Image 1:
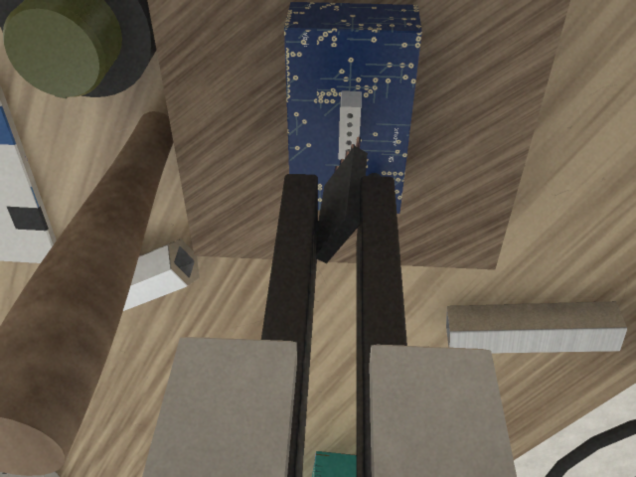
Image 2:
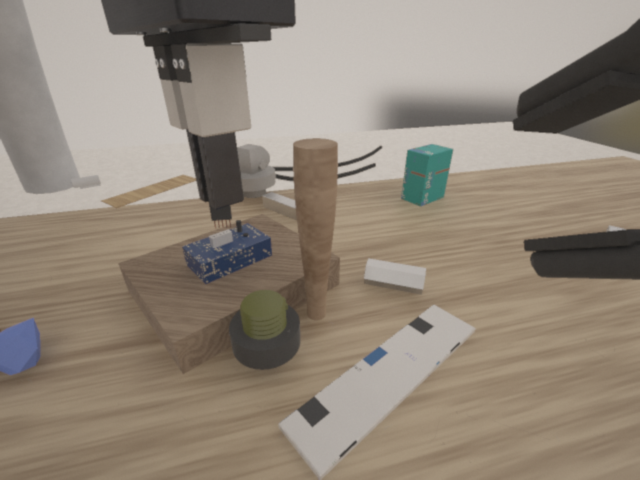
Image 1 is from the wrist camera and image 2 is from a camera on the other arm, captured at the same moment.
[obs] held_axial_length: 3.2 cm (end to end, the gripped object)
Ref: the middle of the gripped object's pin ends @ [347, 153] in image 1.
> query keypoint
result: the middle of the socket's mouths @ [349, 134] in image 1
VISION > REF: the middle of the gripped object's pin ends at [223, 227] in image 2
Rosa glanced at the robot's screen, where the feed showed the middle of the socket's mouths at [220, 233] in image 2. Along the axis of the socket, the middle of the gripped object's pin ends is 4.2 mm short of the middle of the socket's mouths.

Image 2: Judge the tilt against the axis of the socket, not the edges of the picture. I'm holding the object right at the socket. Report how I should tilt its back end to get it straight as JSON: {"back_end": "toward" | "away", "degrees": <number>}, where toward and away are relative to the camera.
{"back_end": "away", "degrees": 3}
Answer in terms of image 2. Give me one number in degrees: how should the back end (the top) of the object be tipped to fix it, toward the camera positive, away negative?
-3°
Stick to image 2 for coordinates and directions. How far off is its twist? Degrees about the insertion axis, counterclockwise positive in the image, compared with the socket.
-29
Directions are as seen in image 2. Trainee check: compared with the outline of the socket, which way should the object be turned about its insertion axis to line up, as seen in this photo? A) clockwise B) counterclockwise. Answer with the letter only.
B
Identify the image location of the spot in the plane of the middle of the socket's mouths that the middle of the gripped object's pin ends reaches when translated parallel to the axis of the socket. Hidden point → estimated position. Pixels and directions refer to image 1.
[348, 143]
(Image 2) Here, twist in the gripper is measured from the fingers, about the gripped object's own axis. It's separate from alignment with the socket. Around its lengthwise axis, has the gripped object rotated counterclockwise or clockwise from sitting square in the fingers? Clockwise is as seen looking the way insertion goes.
clockwise
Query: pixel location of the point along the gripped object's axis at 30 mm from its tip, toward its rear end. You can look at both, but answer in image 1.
[336, 235]
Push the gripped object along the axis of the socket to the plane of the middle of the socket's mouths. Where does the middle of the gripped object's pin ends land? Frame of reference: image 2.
[224, 232]
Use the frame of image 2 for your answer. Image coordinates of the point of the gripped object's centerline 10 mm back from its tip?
[221, 214]
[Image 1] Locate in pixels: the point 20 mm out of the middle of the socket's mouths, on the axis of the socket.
[347, 183]
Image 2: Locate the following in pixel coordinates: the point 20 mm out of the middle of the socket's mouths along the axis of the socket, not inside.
[215, 207]
